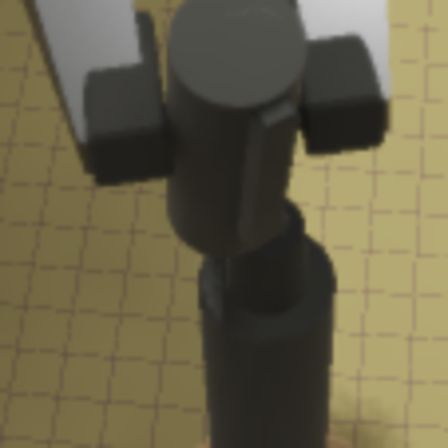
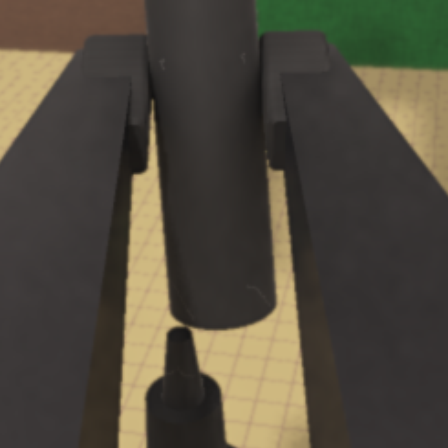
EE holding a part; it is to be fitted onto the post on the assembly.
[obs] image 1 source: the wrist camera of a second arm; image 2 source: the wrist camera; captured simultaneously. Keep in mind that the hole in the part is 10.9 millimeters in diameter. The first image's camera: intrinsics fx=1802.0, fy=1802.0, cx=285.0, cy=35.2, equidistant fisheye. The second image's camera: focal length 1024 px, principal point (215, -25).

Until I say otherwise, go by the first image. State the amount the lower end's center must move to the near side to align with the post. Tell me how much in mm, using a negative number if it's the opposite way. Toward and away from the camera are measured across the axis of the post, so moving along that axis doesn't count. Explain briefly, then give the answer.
The first image: lower end at (223, 205), post at (265, 185)
The second image: lower end at (223, 307), post at (179, 334)
Let g be the gap along the axis, d the offset away from the first image's camera, and s the offset to the right in the first image
s ≈ -4.9 mm
In the first image it looks -2.2 mm out along the axis: 0.54 g + 0.84 d + 0.02 s = -2.2
In the second image it looks 2.6 mm out along the axis: 0.8 g - 0.59 d + 0.11 s = 2.6
Solving: g = 1.4 mm, d = -3.4 mm
Answer: -3.4
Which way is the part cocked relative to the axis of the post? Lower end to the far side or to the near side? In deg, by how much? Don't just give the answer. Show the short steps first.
If it were straight, the part would be seen about 32° from end-on
It's seen about 21° from end-on
Its tail end leans 32 - 21 = 11° to the near side, so its lower end points to the far side
Answer: 11 deg to the far side
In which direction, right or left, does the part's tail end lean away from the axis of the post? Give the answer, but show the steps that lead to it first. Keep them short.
Lower end at (223, 205)
30 mm back along its center line: (232, 96)
If it were straight, that would be at (215, 44)
The difference has a component of 16.0 px right
At about 10.16 px/mm, that's 16.0 / 10.16 = 1.6 mm
Its tail end leans asin(1.6 / 30) = 3° that way, so its lower end points left
Answer: Right
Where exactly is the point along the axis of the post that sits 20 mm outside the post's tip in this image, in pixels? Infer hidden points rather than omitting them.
(264, 83)
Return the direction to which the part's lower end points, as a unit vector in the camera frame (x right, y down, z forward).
[-0.06, 0.44, 0.90]
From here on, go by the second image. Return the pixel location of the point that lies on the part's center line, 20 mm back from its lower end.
(210, 143)
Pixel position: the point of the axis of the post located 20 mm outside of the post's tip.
(169, 181)
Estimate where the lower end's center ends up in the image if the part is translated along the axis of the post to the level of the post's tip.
(223, 317)
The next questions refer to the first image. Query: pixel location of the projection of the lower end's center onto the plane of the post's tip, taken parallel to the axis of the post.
(223, 211)
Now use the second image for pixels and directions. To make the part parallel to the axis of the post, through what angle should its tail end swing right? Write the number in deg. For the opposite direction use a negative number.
1
